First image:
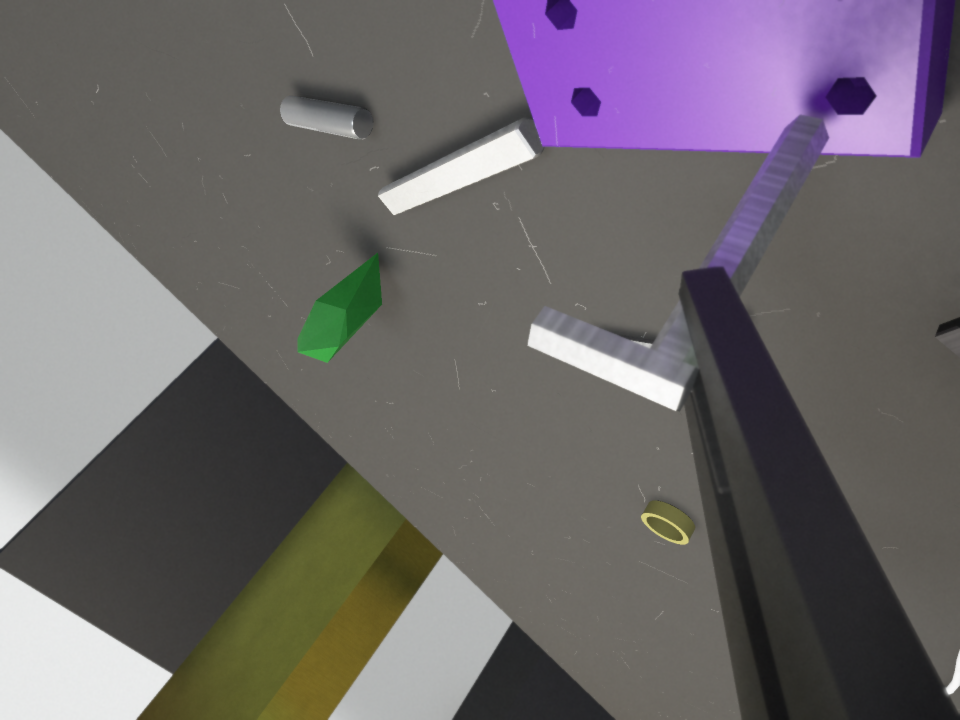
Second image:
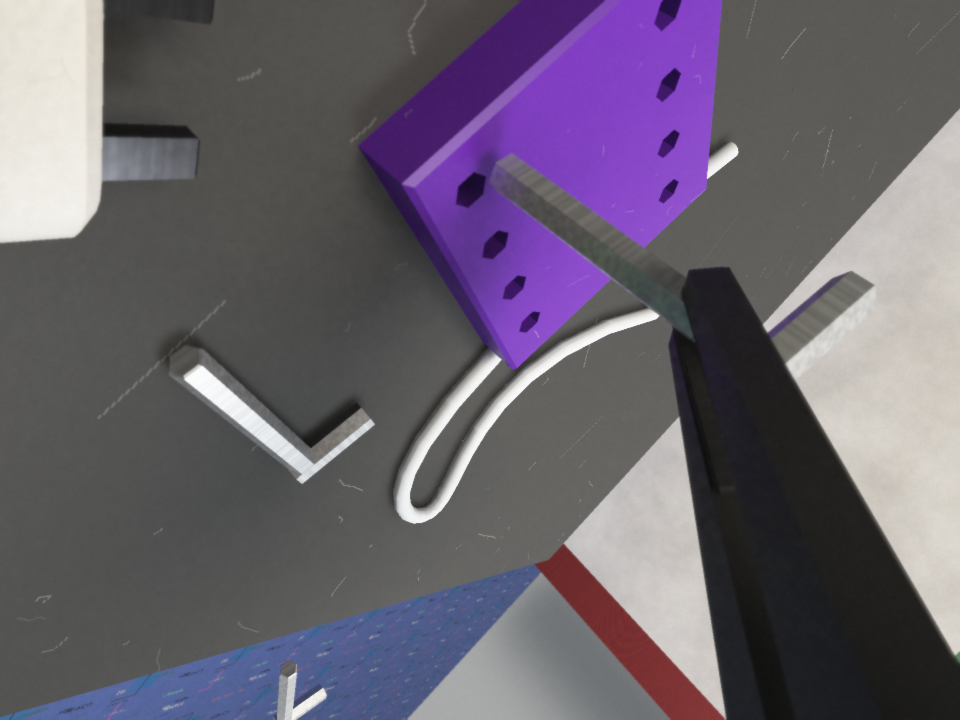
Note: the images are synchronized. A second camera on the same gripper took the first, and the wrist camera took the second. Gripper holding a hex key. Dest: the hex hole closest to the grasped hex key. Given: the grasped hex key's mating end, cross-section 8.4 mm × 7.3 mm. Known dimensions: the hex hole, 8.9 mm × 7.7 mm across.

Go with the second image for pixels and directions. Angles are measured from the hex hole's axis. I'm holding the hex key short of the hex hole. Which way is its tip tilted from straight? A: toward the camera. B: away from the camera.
B
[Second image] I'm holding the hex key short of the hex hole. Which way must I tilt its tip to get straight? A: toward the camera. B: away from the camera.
A
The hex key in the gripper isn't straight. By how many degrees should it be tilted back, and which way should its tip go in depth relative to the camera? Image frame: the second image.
2°, tip toward the camera
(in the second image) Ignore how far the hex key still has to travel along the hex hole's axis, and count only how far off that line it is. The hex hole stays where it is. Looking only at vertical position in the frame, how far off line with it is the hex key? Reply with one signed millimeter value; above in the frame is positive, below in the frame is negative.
+7.0 mm
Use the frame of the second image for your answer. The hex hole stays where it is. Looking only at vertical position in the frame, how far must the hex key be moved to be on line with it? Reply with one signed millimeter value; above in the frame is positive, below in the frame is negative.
-7.0 mm
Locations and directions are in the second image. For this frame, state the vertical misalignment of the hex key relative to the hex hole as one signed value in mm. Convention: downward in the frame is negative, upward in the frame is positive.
+7.0 mm
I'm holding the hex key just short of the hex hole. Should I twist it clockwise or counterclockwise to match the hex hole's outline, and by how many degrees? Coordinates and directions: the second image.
Counterclockwise, 15 degrees.
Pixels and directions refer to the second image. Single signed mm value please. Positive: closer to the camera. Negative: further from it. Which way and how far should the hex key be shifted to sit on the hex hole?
-2.0
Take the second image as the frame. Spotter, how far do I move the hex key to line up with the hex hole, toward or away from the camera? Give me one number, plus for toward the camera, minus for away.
-2.0 mm
